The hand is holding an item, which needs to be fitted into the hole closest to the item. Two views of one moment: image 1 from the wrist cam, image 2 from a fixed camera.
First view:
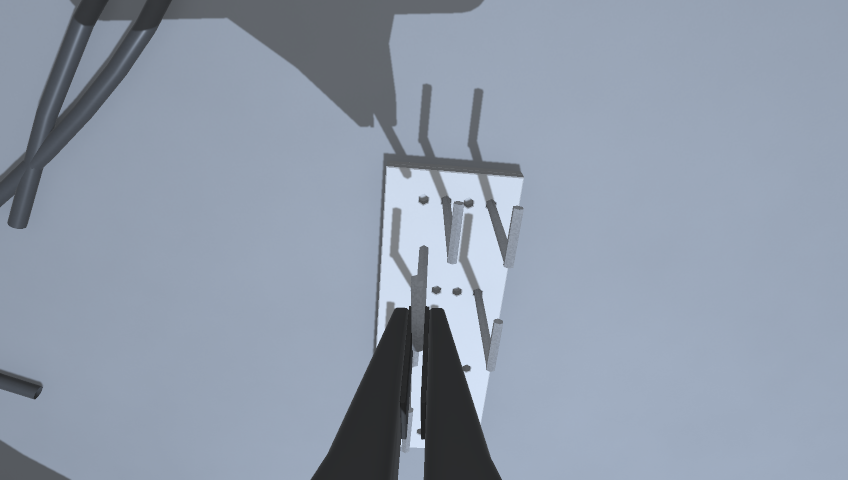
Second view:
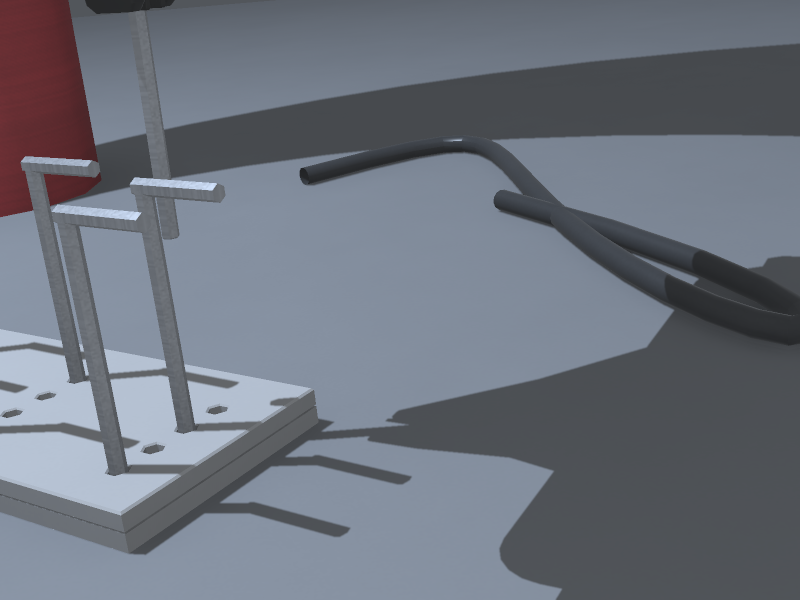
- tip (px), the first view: (423, 249)
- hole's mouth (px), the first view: (423, 199)
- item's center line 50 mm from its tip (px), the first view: (418, 344)
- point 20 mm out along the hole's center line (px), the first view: (423, 220)
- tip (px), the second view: (171, 237)
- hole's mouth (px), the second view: (217, 408)
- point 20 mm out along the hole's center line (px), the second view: (200, 310)
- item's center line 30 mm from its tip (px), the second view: (145, 70)
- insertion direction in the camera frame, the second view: [0.10, 0.94, 0.34]
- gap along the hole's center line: 33.7 mm
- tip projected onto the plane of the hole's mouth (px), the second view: (200, 406)
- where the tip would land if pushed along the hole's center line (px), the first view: (423, 209)

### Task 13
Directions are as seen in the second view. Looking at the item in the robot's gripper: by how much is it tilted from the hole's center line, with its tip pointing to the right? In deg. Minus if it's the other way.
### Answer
-1

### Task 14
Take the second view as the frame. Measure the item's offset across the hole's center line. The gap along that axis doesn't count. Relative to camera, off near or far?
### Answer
Far

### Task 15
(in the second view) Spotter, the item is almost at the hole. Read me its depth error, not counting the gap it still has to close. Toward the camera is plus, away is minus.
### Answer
-2.6 mm

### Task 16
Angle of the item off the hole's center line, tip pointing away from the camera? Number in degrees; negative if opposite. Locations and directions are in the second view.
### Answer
-1

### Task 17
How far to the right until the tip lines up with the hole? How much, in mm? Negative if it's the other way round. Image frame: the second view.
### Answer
+3.0

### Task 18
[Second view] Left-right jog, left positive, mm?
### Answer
-3.0 mm

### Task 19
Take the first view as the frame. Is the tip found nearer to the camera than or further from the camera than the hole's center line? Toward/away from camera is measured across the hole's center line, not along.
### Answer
further
